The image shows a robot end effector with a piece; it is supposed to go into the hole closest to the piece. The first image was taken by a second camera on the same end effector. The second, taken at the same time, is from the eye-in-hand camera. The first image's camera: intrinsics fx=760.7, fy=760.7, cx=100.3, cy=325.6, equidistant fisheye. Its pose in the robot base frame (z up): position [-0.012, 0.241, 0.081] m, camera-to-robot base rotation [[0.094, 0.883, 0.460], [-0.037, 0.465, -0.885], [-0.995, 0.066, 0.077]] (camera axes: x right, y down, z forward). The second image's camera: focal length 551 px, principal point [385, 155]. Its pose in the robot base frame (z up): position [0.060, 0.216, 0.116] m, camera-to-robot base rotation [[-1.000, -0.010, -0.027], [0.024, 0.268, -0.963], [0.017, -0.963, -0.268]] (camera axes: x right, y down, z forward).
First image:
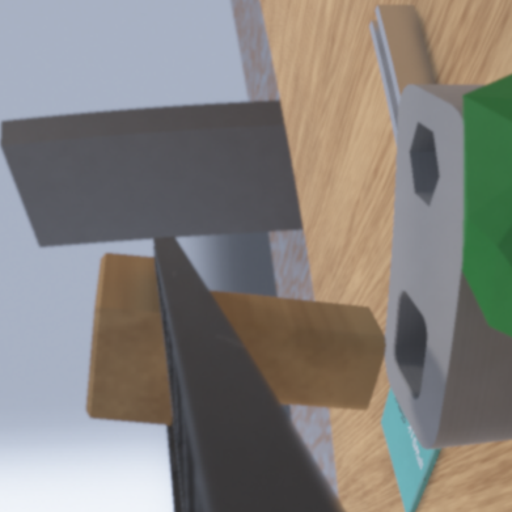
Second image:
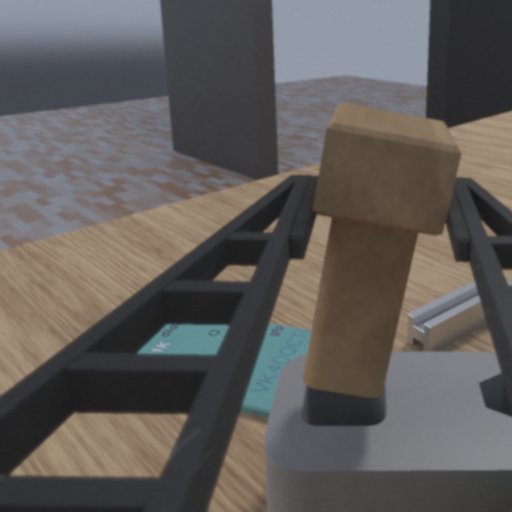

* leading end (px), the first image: [366, 357]
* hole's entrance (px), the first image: [409, 343]
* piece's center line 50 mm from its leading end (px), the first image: [117, 334]
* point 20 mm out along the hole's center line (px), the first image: [317, 350]
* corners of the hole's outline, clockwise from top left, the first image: [399, 284], [428, 325], [417, 405], [392, 359]
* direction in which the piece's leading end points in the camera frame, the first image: [1.00, 0.09, -0.01]
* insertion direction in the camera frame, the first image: [0.99, -0.07, -0.08]
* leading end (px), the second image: [344, 367]
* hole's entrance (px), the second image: [345, 394]
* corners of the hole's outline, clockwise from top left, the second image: [309, 369], [384, 369], [386, 424], [299, 424]
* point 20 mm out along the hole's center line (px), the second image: [345, 317]
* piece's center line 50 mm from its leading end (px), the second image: [389, 145]
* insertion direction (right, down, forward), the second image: [-0.02, 0.96, 0.27]
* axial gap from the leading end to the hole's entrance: 10.7 mm
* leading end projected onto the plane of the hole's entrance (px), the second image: [345, 408]
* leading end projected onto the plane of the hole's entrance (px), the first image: [416, 353]
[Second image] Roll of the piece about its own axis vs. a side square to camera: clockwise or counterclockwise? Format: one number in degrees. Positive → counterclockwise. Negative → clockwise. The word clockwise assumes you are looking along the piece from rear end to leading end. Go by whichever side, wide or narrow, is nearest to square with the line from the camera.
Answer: +3
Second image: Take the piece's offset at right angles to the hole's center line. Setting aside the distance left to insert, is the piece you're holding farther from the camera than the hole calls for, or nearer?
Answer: Nearer
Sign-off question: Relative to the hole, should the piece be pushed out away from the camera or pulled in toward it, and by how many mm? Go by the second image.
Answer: Out away from the camera, 4.5 mm
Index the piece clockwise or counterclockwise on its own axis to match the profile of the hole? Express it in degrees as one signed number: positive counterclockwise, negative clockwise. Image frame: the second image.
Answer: +1
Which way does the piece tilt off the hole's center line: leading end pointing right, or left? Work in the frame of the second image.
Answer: left
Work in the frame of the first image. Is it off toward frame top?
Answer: No
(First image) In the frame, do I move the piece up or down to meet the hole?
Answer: up
